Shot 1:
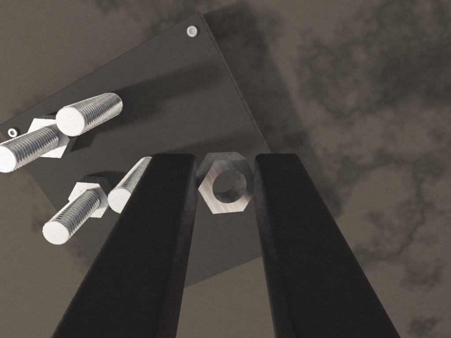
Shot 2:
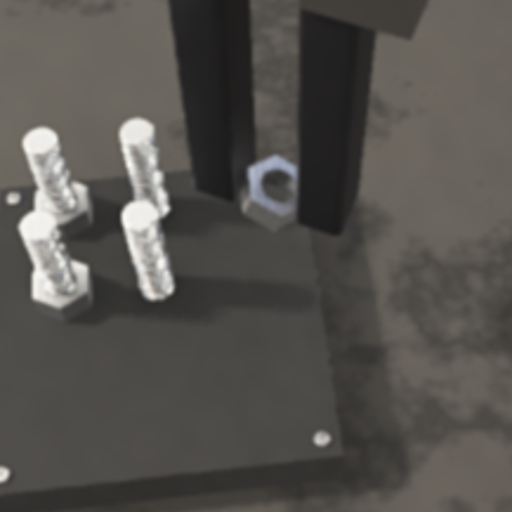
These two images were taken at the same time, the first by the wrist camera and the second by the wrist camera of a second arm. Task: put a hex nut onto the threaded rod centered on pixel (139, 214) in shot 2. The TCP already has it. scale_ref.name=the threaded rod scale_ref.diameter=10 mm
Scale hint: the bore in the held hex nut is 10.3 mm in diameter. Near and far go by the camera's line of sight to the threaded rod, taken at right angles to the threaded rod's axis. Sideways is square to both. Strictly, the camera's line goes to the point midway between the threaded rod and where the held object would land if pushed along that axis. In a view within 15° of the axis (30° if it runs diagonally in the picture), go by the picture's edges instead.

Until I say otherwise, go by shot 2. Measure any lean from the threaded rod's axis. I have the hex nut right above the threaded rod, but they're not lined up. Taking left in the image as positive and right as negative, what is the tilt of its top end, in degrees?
-17°
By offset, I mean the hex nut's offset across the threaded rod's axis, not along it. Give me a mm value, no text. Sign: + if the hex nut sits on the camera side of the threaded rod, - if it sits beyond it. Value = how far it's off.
7.6
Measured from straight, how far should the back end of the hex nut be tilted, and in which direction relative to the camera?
11°, away from the camera
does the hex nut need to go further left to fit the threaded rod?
yes
